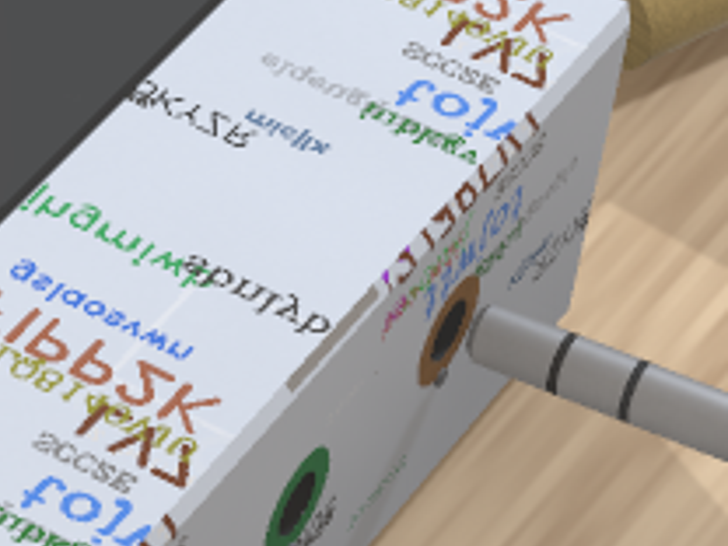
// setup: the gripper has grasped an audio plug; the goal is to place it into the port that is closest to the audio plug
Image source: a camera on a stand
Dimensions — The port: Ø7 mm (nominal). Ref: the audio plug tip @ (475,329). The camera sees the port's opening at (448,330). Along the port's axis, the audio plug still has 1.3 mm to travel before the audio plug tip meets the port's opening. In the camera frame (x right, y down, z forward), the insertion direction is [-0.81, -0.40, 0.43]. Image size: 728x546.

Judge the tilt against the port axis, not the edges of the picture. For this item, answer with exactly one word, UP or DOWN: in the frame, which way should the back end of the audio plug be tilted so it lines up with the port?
DOWN
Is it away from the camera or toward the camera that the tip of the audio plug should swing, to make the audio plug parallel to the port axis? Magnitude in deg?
0°
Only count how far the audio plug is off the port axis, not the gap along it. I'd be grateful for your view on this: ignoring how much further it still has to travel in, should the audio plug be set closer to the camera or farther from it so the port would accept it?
closer
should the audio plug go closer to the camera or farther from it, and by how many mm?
closer to the camera, 4.1 mm
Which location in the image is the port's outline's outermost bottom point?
(433,362)
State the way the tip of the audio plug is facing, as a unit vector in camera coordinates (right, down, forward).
[-0.84, -0.33, 0.42]
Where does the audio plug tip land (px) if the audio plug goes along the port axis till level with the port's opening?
(464,323)
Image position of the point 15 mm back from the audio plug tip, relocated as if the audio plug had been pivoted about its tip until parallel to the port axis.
(612,394)
